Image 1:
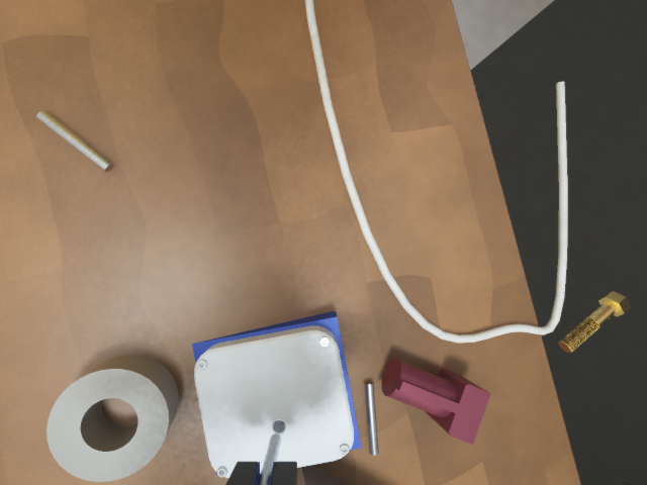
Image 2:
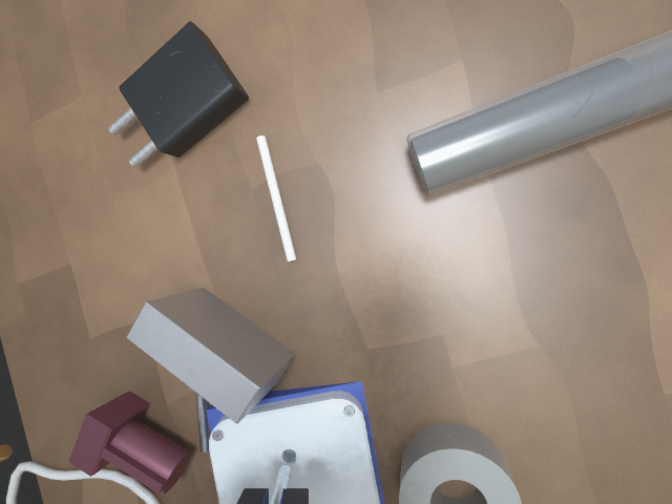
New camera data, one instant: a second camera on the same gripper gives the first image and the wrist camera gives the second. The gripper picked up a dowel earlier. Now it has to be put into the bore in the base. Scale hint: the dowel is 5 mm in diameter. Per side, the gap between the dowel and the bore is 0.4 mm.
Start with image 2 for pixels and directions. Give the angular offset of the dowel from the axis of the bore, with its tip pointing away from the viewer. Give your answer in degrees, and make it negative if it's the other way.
0.0
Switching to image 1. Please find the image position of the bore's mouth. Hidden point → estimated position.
(279, 427)
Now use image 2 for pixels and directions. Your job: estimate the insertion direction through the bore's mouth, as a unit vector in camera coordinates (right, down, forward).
[0.00, 0.00, 1.00]
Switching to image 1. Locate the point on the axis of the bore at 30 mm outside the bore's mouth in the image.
(268, 471)
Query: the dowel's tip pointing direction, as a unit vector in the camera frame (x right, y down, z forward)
[0.00, 0.00, 1.00]
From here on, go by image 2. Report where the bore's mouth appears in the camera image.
(288, 456)
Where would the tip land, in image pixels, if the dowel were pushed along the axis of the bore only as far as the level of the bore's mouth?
(288, 457)
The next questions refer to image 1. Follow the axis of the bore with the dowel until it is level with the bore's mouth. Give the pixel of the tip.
(278, 426)
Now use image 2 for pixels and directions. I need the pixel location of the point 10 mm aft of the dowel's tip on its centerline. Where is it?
(281, 487)
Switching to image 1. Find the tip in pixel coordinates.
(275, 439)
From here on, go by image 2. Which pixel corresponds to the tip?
(285, 471)
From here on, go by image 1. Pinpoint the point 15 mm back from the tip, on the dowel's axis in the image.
(270, 462)
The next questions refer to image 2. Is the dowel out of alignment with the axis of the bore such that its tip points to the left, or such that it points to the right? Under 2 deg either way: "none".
none
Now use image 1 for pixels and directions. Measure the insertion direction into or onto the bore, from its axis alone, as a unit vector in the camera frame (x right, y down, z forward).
[0.00, 0.00, 1.00]
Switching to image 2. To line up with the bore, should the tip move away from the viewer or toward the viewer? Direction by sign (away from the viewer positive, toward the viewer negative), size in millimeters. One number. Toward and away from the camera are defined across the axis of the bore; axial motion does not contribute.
-0.2
